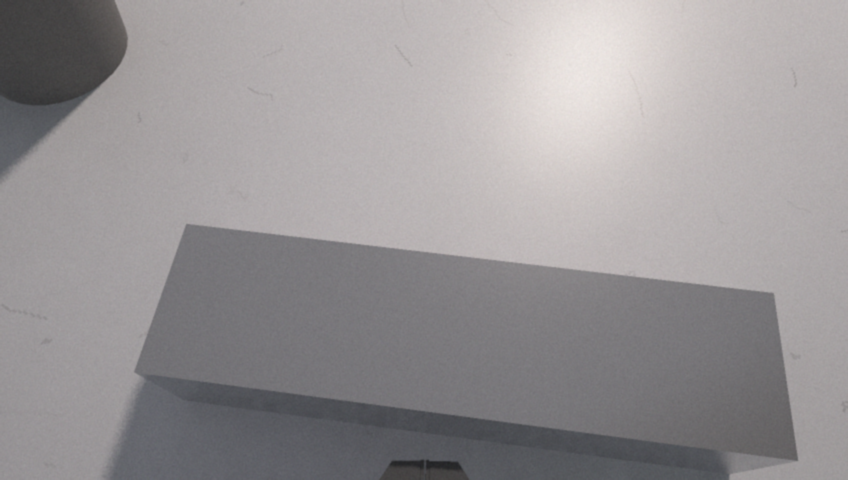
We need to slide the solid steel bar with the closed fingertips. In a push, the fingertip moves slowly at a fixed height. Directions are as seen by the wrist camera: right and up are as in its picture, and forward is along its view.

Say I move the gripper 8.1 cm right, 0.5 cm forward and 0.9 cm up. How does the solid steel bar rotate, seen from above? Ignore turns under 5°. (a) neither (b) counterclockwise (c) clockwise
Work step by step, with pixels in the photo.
The push goes from (424, 467) to (780, 420).
In the photo, it goes mostly right.
The center of mass is at (460, 350).
The push's line passes below the center of mass.
Pushing right, below the center of mass, turns it counterclockwise.
Answer: b

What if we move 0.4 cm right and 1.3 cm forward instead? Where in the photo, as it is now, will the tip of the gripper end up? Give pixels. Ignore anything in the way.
(439, 447)
